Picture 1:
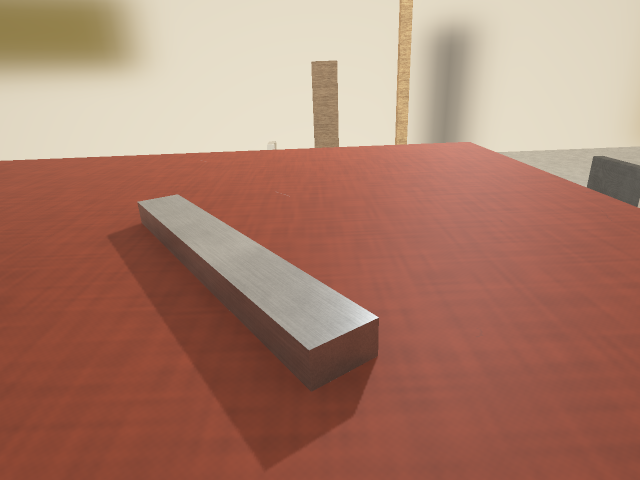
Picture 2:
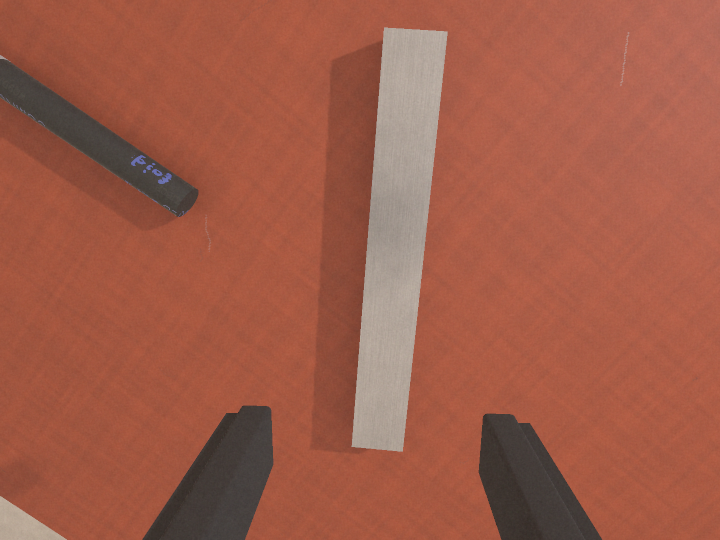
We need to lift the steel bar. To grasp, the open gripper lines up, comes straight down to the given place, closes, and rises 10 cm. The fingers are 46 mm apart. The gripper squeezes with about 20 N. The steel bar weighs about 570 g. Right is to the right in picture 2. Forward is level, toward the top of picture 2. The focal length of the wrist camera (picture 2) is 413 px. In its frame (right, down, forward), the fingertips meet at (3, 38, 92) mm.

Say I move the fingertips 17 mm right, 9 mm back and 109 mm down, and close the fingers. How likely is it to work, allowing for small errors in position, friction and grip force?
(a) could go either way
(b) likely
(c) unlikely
c

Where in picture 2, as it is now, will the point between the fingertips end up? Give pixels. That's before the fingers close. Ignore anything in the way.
(413, 320)

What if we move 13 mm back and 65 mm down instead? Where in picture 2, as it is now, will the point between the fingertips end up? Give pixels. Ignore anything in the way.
(377, 367)
